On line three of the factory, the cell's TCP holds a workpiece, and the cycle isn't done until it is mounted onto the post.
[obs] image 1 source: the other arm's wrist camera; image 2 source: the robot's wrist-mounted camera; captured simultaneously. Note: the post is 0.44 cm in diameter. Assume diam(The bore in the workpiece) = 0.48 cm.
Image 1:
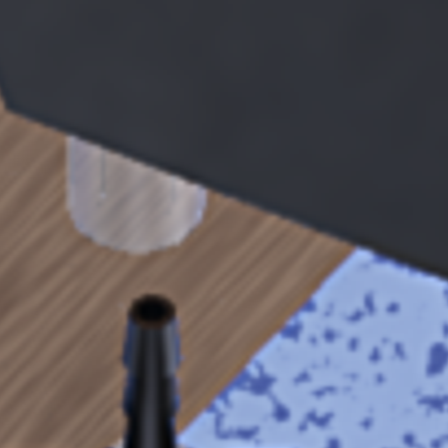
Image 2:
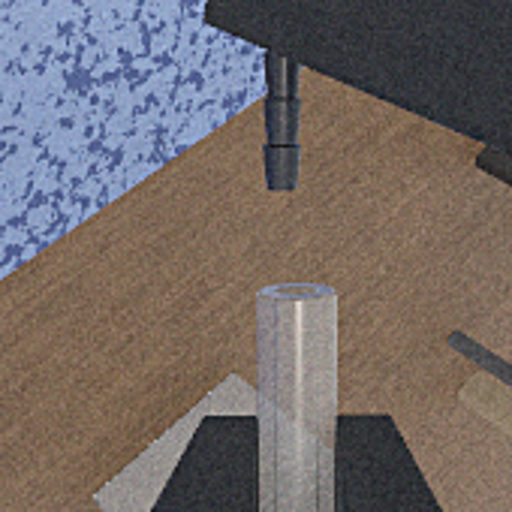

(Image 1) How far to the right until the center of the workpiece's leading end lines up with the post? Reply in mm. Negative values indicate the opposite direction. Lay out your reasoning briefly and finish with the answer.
Leading end at (136, 205), post at (152, 311)
Gap along the axis ≈ 11.7 mm
Pushed straight on, it lands at (135, 325)
Its miss has a component of 16.5 px to the left
Scale that way ≈ 13.98 px/mm
Offset = 16.5 / 13.98 = 1.2 mm
Answer: 1.2

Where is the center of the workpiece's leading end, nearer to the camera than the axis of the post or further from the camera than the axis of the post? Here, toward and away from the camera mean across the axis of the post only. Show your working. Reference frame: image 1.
Image 1: leading end at (136, 205), post at (152, 311)
Image 2: leading end at (296, 290), post at (281, 189)
Let g be the gap along the axis, d the offset away from image 1's camera, and s the offset to the right in image 1
s ≈ -1.2 mm
In image 1 it looks 7.0 mm out along the axis: 0.68 g + 0.73 d + 0.01 s = 7.0
In image 2 it looks 11.5 mm out along the axis: 0.99 g - 0.08 d + 0.12 s = 11.5
Solving: g = 11.7 mm, d = -1.3 mm
Answer: nearer

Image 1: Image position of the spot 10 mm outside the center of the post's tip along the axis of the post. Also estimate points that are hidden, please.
(153, 210)

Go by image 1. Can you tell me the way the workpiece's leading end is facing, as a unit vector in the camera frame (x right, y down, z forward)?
[-0.07, 0.79, 0.61]

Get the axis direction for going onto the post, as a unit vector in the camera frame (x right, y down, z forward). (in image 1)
[-0.04, 0.81, 0.59]

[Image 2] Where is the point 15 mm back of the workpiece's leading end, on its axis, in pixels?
(296, 420)

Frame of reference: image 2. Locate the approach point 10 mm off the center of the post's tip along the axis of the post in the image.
(281, 276)

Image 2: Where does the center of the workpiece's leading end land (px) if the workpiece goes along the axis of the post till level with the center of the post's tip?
(297, 188)

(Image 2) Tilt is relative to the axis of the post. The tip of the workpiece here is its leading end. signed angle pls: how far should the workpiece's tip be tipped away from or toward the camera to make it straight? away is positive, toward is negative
-2°

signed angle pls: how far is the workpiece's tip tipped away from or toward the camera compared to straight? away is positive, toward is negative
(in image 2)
+2°
